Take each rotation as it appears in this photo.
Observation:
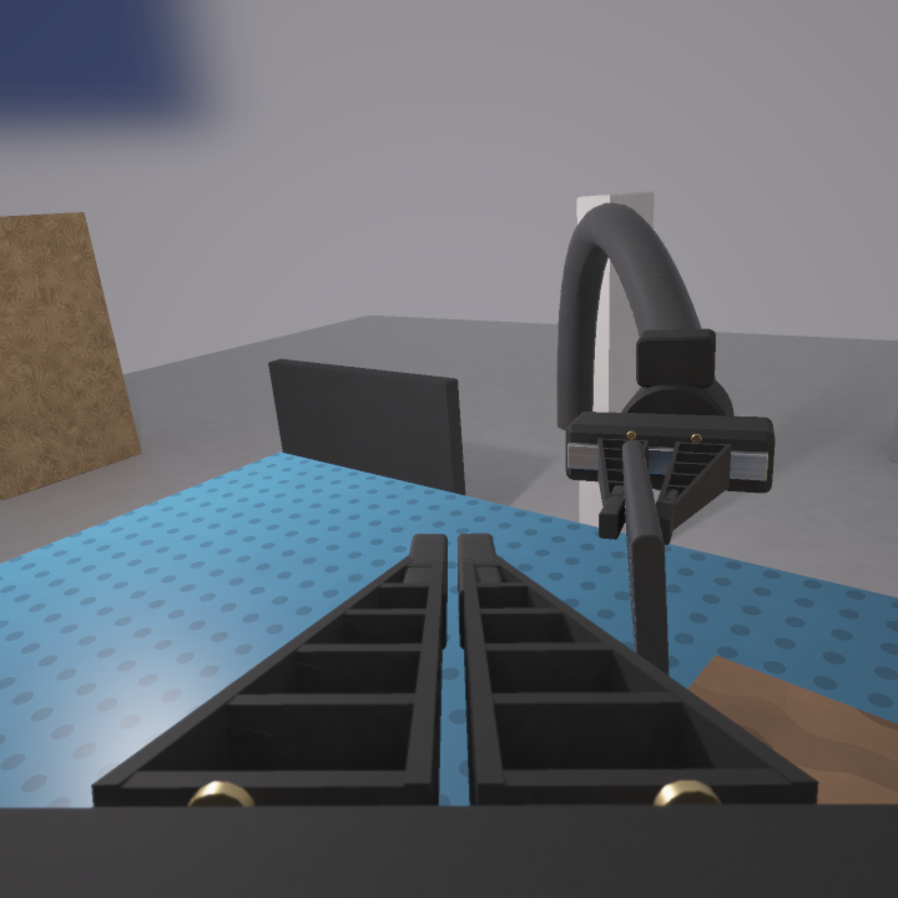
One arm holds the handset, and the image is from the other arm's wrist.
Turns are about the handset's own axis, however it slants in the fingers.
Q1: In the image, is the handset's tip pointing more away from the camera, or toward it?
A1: toward

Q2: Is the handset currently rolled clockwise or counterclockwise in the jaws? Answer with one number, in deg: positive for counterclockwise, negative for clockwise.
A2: +3
